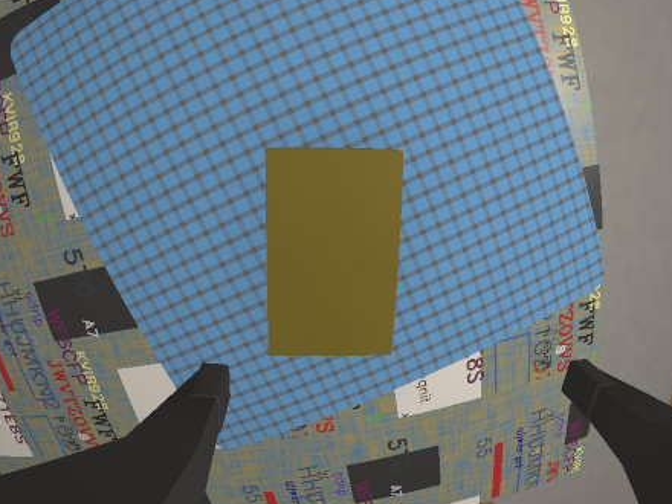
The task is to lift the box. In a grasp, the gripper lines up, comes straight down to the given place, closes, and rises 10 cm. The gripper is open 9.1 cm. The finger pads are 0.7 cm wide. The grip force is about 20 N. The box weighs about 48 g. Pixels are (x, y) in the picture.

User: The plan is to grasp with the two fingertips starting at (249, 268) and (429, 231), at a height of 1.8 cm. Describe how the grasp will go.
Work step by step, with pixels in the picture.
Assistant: Way in: clear.
The fingers overlap it by 1.4 cm from their tips.
Width at the pads: 6.3 cm
Once gripped, the pads press on it about 10° from head-on.
Weight: about 48 g
Center of mass: (331, 250), 0.1 cm horizontally from the middle of where it's gripped
The pads can hold that.
Answer: It's held firmly, and lifts cleanly.
